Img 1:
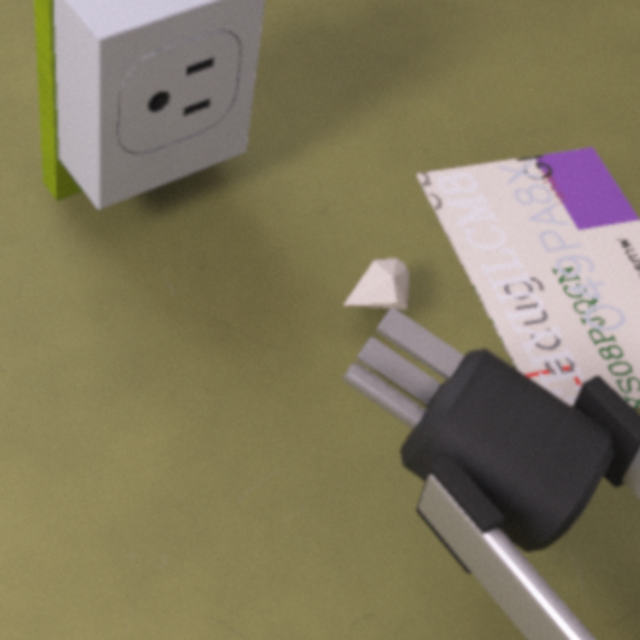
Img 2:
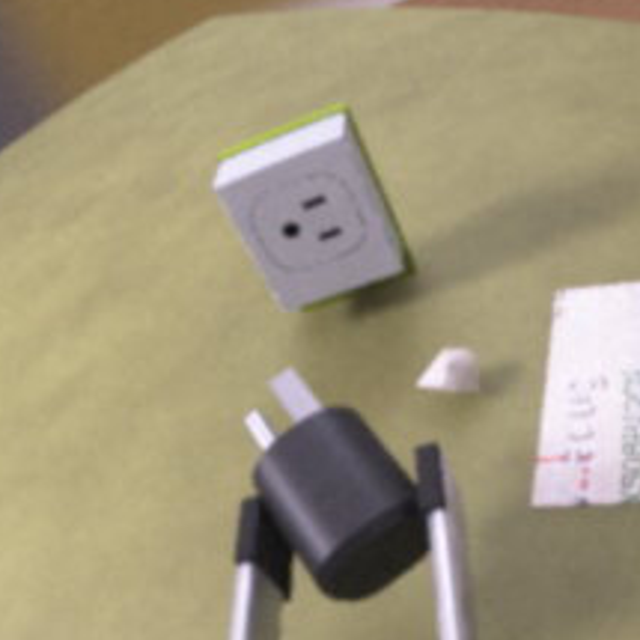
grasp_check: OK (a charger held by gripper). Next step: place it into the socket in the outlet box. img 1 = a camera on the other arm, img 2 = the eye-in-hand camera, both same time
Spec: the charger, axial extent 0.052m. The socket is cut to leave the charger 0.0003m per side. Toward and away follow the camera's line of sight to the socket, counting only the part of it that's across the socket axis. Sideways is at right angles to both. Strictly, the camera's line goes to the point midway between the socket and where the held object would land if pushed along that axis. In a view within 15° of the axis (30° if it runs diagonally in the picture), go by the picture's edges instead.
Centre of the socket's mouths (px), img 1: [180, 93]
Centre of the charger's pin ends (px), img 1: [361, 350]
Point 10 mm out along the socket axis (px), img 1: [202, 119]
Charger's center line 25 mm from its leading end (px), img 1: [464, 421]
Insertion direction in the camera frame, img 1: [-0.52, -0.69, 0.51]
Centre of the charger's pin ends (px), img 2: [273, 403]
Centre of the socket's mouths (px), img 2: [307, 224]
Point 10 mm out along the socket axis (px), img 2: [306, 238]
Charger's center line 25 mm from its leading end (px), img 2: [322, 472]
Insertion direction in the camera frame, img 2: [-0.07, -0.74, 0.67]
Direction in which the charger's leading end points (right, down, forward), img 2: [-0.54, -0.66, 0.52]
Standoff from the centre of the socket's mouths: 82.4 mm
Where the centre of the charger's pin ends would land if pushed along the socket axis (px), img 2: [292, 235]
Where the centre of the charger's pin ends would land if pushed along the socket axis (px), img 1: [157, 108]
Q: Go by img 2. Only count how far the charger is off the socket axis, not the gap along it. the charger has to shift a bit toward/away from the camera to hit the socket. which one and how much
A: toward, 4.9 mm
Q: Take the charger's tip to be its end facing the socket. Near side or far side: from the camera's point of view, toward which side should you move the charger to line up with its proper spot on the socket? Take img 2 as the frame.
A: Near side
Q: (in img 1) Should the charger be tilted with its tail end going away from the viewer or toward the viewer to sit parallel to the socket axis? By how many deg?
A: Toward, 25°
